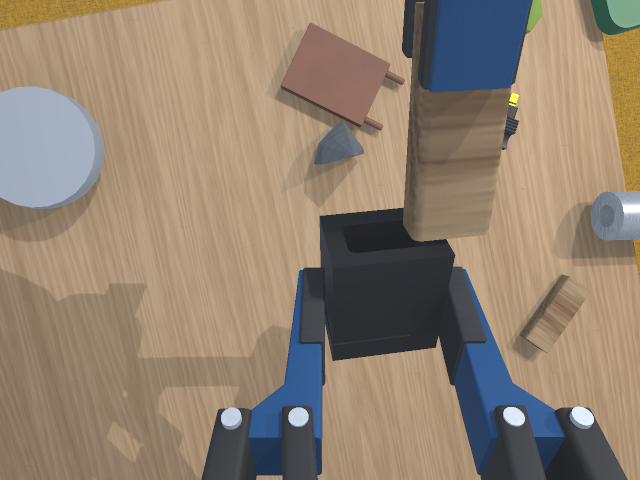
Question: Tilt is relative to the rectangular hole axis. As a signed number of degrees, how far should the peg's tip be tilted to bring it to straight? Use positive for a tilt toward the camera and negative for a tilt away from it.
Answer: -9°
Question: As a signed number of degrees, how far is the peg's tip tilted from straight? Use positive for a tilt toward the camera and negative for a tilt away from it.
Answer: +9°
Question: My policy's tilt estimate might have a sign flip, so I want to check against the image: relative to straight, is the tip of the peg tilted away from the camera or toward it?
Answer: The tip is tilted toward the camera.
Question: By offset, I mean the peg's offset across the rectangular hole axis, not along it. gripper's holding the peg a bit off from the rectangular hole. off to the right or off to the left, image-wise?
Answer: to the right
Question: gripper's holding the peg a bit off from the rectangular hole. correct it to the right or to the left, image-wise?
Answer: to the left
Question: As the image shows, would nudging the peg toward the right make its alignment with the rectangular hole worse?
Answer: Yes
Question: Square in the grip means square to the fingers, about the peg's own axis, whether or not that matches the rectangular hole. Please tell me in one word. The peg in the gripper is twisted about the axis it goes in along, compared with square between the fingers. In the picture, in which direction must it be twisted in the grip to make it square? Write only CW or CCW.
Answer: CW
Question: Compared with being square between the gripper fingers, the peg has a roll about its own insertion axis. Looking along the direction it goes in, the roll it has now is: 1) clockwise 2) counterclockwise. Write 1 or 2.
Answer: 2
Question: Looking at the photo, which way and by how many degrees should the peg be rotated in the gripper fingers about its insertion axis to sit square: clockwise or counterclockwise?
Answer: clockwise, 6°
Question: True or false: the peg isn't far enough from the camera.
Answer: False
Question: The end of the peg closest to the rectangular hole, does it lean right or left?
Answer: It leans right.
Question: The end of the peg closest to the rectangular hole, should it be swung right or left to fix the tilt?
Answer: It should be swung left.
